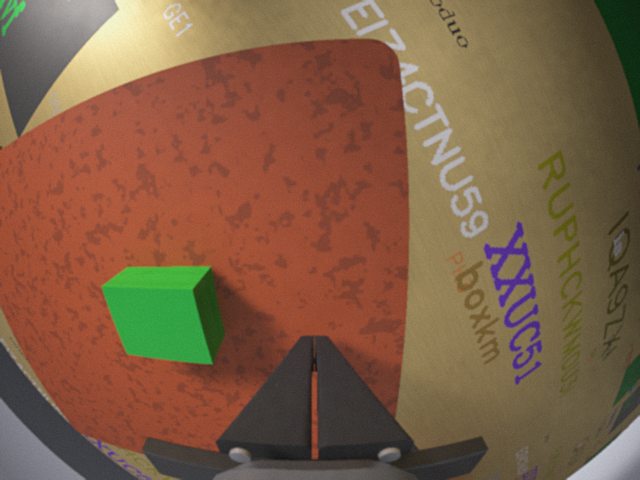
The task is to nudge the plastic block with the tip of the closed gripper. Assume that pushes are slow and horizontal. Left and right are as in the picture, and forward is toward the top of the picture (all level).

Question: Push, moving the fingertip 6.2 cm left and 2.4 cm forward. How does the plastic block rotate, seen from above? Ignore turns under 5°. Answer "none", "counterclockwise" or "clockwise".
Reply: counterclockwise

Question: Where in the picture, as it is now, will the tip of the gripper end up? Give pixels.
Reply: [172, 288]

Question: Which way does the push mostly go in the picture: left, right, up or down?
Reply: left
